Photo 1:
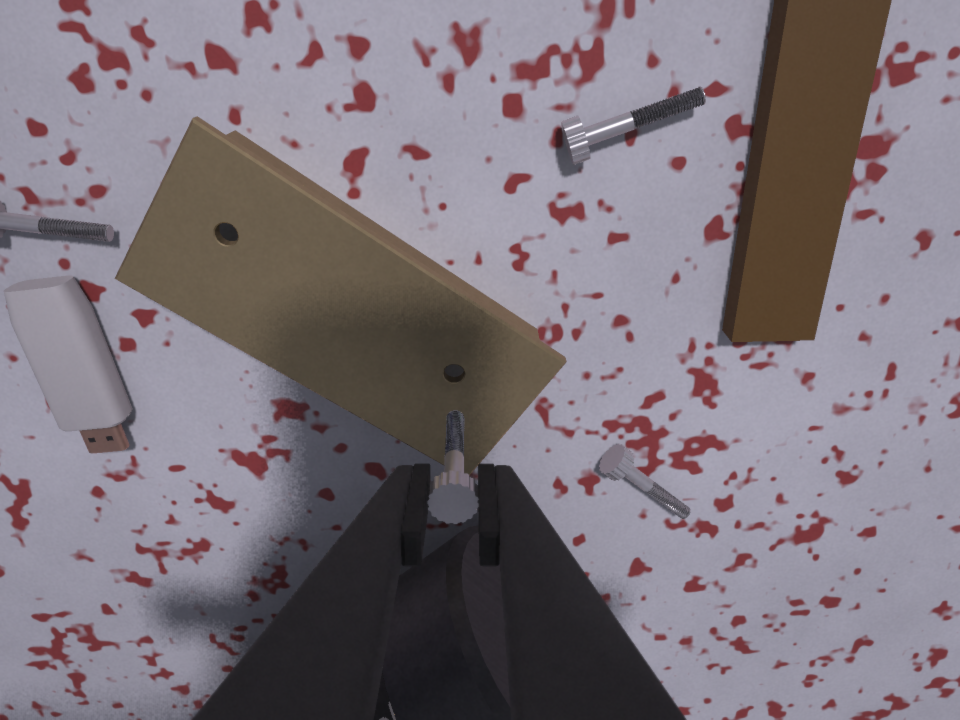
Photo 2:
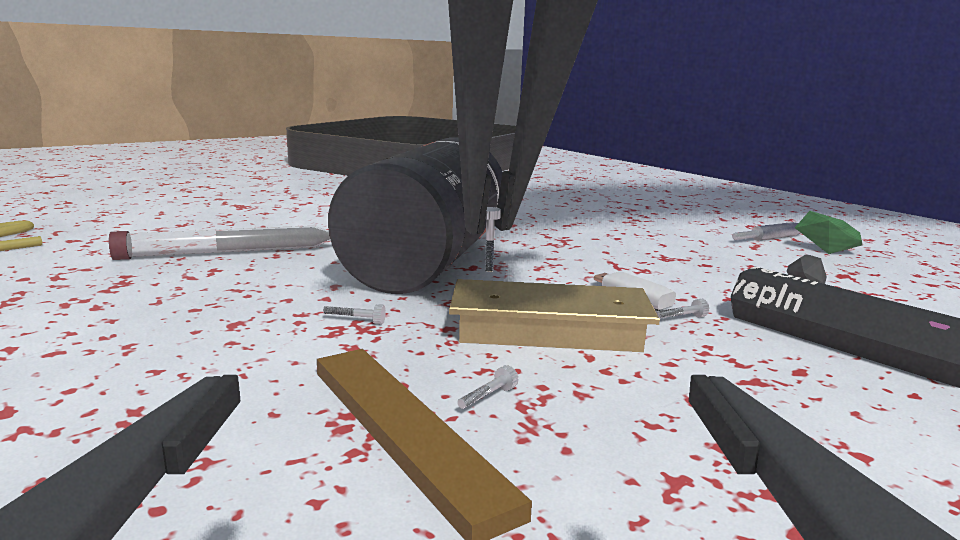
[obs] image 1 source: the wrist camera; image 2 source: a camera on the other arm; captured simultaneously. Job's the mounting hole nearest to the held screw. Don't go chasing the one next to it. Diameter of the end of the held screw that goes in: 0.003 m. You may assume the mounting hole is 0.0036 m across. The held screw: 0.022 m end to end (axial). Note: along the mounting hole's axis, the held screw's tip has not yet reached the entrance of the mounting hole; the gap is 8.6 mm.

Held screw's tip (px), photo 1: (455, 417)
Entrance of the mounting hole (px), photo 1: (453, 374)
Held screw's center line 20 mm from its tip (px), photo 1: (453, 493)
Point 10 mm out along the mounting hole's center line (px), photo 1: (452, 403)
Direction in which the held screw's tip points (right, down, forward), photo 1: [0.00, -0.47, 0.88]
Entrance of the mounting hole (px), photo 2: (494, 296)
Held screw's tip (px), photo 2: (489, 270)
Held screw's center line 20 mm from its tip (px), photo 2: (490, 215)
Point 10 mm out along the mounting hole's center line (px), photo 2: (495, 269)
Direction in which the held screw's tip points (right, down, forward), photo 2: [-0.02, 0.95, 0.31]
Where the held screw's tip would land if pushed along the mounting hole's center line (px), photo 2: (488, 293)
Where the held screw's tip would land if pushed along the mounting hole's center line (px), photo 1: (456, 391)
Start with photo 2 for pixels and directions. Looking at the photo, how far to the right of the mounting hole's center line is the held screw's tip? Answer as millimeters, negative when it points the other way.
-2.3
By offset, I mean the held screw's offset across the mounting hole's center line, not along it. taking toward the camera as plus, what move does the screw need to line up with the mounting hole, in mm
+2.8 mm
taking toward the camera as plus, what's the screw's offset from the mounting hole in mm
-2.8 mm
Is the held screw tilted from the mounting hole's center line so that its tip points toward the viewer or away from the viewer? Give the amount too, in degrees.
Toward, 1°
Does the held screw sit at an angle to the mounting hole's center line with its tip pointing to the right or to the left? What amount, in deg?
Right, 1°
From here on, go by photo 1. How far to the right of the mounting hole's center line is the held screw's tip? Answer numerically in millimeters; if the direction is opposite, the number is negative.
0.6
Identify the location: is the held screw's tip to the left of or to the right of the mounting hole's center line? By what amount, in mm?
Right, 0.6 mm
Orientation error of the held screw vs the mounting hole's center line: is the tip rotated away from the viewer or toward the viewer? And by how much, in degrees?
Toward, 1°
